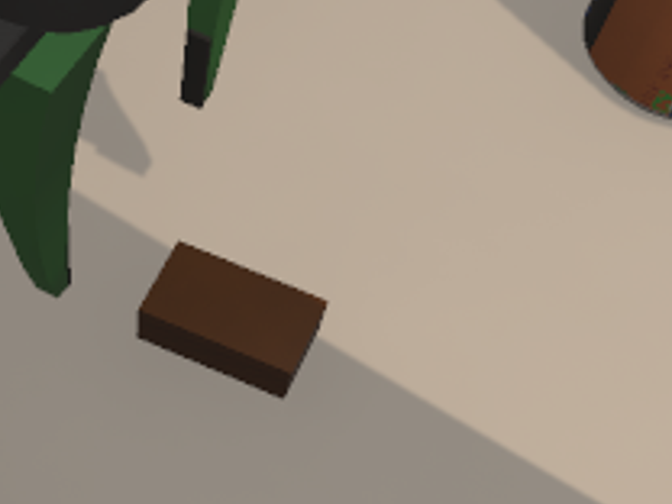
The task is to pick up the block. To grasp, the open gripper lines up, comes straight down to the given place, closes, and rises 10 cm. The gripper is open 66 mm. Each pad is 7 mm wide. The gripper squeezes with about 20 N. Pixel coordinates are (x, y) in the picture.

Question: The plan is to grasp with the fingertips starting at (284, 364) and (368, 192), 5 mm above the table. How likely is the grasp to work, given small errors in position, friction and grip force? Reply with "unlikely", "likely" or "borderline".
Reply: unlikely
